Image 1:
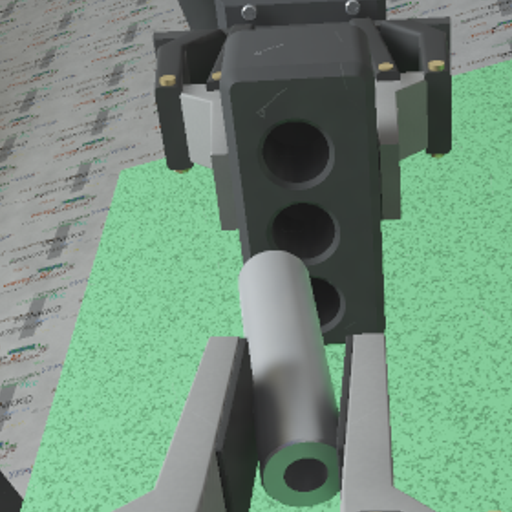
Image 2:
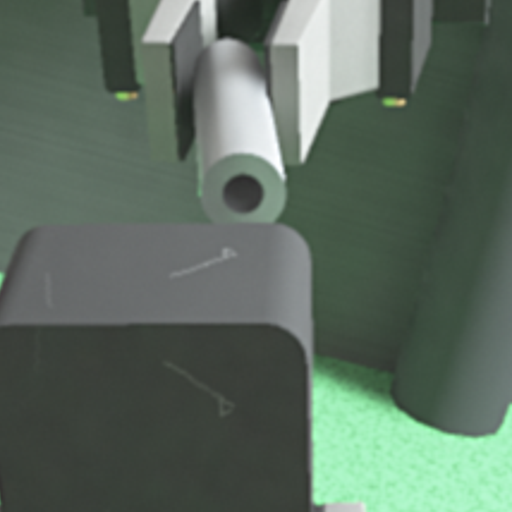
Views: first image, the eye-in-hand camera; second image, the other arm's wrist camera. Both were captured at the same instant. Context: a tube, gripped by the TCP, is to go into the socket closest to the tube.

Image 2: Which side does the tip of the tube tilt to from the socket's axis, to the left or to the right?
Right
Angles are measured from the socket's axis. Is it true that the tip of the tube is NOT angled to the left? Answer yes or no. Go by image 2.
yes
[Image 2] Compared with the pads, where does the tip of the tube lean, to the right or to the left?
Right
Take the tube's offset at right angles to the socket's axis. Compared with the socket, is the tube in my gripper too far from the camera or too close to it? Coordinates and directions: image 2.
It's too close to the camera.
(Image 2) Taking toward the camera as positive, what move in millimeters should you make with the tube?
-0.9 mm
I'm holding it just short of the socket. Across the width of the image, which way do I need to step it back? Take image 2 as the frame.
To the left.
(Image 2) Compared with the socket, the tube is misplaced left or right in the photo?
Right
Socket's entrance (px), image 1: (296, 154)
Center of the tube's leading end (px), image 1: (274, 281)
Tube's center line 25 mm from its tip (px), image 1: (285, 352)
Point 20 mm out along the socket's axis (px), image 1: (296, 192)
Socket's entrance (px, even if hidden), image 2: (188, 369)
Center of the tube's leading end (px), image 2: (243, 194)
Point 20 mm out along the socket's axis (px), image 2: (199, 300)
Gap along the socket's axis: 57.9 mm
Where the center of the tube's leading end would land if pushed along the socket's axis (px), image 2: (221, 369)
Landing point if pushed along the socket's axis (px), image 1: (277, 155)
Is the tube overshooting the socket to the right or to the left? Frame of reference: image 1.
left
